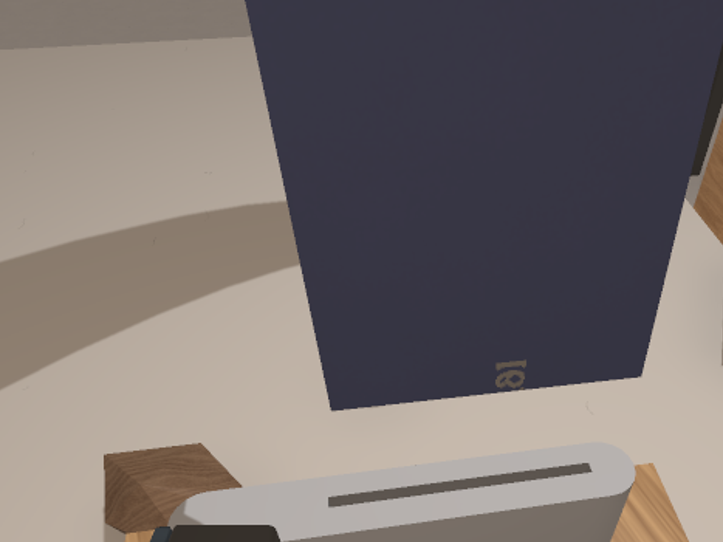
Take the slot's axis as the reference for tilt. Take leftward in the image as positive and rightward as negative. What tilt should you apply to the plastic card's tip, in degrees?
1.8°

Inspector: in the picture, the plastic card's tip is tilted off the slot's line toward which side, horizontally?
Right

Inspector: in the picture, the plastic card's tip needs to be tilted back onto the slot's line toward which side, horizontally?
Left

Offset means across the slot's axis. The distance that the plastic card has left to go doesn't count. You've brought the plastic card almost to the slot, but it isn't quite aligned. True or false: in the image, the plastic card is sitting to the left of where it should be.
False

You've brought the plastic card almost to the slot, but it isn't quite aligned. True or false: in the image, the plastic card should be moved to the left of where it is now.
True

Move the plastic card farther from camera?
Yes

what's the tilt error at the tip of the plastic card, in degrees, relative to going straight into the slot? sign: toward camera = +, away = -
+6.2°

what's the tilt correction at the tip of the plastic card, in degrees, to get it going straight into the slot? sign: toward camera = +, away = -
-6.2°
